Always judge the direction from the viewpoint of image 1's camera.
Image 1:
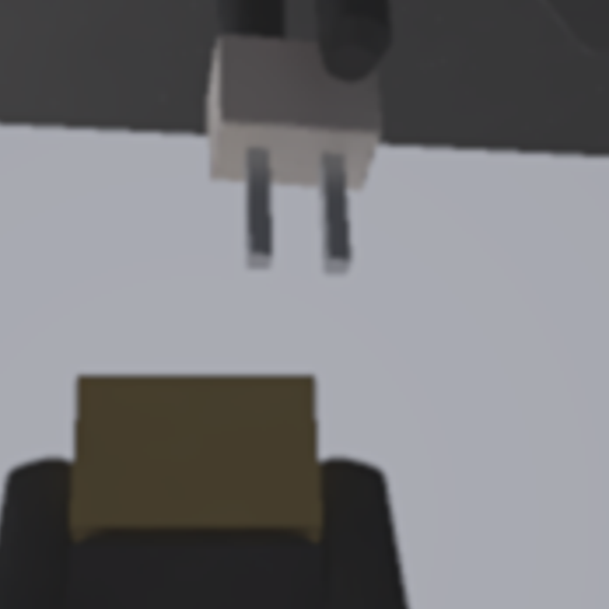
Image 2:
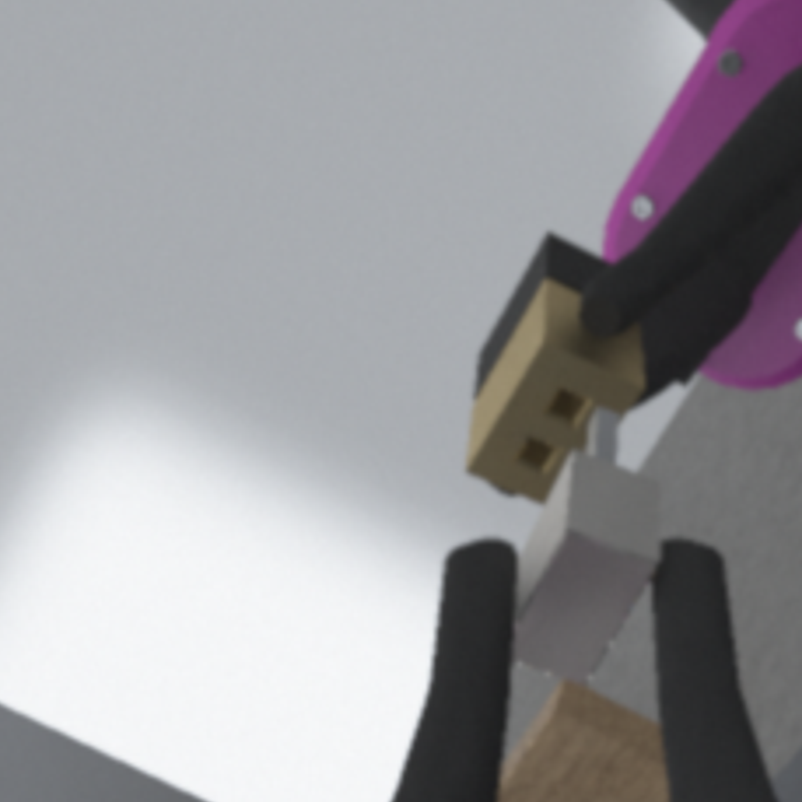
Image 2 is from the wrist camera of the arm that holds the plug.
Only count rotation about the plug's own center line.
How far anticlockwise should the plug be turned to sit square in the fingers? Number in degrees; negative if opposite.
-23
